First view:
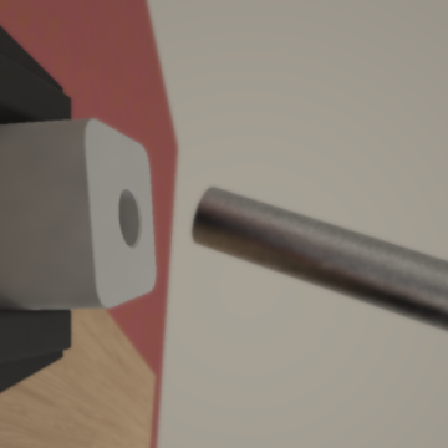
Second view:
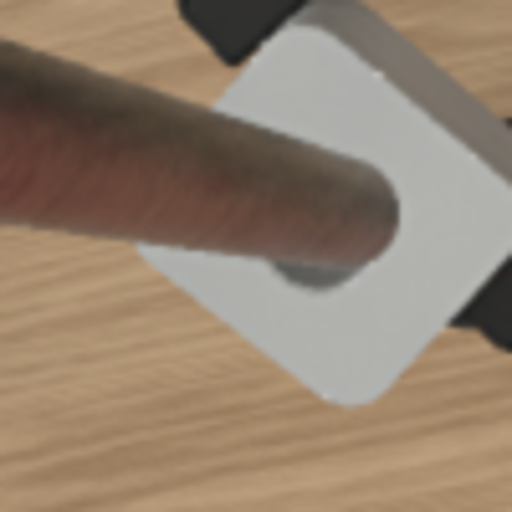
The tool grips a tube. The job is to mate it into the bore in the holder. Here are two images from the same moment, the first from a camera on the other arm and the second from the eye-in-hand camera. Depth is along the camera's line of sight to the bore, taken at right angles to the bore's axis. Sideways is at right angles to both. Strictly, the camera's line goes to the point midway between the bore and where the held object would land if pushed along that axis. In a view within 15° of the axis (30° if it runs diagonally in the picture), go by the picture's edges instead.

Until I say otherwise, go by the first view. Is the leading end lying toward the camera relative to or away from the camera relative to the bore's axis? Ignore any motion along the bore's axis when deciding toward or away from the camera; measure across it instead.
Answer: toward
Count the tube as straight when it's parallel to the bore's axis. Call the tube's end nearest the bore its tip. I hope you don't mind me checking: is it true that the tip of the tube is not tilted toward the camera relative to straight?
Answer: Yes
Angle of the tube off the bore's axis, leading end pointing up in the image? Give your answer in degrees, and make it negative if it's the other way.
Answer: +19.4
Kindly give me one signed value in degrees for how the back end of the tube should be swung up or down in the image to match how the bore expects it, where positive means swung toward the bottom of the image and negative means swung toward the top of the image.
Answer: -19.4°
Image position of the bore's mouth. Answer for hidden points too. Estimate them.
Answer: (131, 217)
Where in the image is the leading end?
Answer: (205, 215)
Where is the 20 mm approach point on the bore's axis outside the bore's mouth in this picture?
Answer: (238, 213)
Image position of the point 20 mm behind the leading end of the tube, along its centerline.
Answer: (323, 254)
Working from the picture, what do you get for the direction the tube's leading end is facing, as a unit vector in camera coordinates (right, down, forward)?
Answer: [-0.92, -0.33, 0.20]
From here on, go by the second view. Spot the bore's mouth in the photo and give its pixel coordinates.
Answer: (316, 237)
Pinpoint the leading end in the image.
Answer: (344, 213)
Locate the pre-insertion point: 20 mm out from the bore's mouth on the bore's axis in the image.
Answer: (279, 303)
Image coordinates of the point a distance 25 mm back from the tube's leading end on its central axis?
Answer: (236, 188)
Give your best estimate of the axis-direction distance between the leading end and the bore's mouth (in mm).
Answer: 15.8
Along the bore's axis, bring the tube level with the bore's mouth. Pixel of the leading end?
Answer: (368, 169)
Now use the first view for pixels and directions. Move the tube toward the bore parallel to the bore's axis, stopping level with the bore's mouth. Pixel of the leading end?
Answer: (112, 219)
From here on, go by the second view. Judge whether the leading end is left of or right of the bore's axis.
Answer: right
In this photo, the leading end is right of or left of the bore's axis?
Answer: right
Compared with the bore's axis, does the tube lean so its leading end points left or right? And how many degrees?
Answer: 17.8° right
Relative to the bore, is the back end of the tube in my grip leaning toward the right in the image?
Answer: No
